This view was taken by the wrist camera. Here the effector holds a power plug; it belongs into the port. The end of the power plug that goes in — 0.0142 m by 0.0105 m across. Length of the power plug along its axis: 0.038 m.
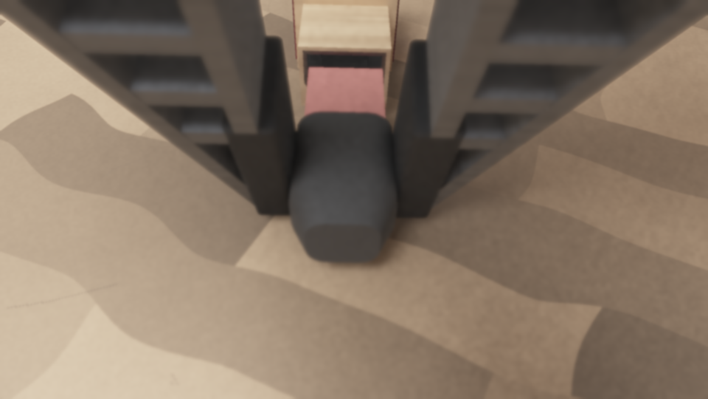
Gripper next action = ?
It's lined up and straight, so guide it straight in.
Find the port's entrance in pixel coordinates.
[344, 78]
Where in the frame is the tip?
[345, 89]
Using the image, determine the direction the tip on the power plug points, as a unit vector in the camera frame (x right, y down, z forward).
[0.00, -0.75, 0.66]
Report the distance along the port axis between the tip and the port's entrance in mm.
3.7 mm
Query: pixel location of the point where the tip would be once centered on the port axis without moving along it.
[343, 89]
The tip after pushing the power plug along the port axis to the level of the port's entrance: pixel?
[345, 78]
